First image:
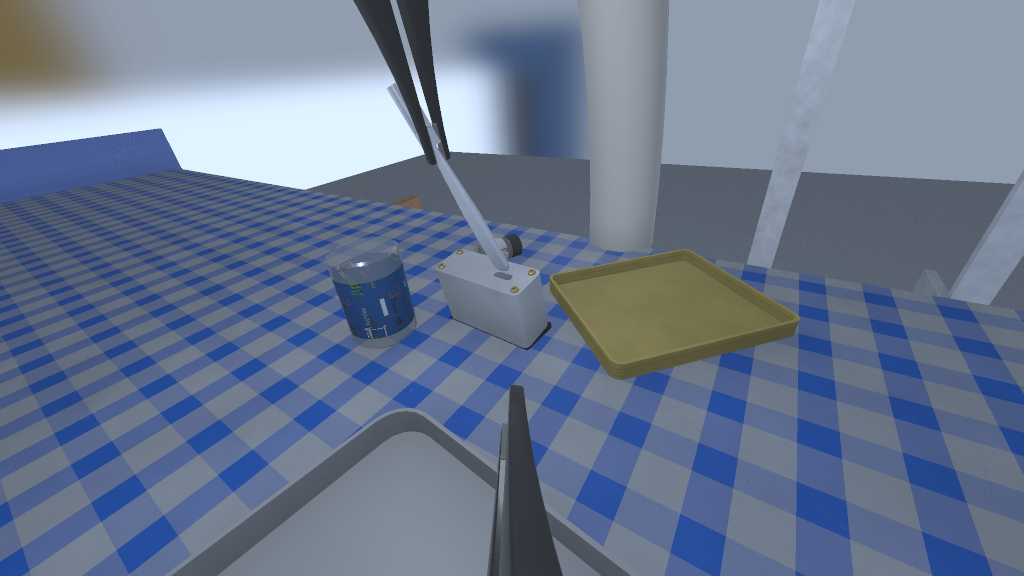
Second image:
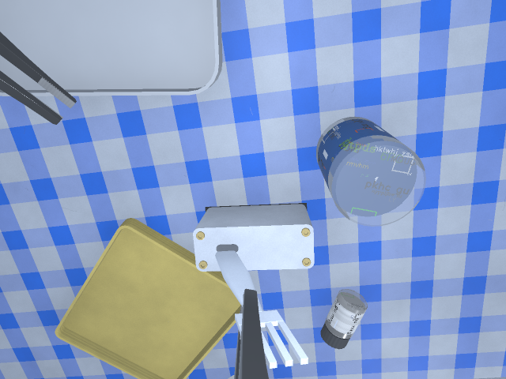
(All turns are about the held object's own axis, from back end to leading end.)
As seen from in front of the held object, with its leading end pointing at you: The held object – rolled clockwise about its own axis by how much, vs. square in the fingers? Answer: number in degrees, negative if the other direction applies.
9

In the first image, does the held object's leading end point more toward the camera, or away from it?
away
